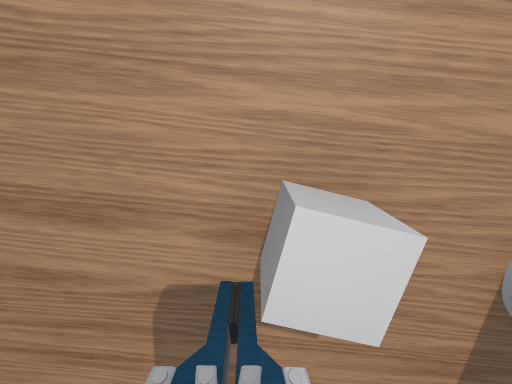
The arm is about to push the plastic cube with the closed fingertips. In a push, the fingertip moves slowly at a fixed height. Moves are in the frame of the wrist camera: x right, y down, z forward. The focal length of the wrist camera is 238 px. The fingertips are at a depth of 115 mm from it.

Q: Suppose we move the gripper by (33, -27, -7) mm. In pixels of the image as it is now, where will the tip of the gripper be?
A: (309, 241)

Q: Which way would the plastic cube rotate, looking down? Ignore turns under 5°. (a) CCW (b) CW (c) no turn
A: b
